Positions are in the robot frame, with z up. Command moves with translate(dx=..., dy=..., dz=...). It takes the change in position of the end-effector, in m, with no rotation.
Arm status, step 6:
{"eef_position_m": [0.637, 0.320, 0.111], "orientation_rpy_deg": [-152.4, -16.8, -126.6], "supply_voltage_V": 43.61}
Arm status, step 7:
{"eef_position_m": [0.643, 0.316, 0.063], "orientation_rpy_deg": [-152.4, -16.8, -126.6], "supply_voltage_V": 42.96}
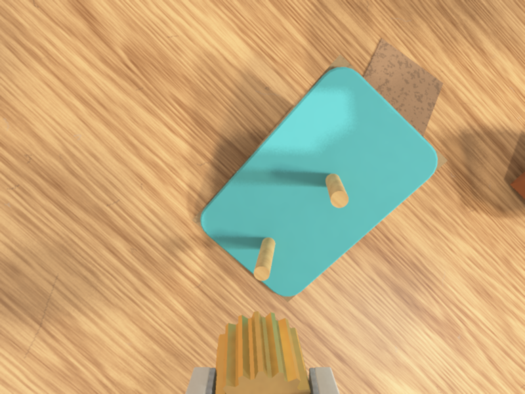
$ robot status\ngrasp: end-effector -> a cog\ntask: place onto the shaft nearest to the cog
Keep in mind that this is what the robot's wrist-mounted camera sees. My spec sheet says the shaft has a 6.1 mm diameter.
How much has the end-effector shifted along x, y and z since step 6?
[0.006, -0.004, -0.048]
